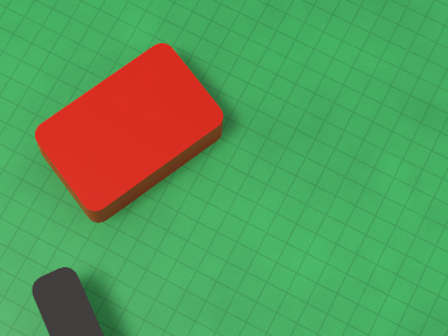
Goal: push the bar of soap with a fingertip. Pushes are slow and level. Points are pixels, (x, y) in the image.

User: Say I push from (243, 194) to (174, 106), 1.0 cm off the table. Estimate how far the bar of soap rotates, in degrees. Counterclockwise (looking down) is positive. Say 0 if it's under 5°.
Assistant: 39
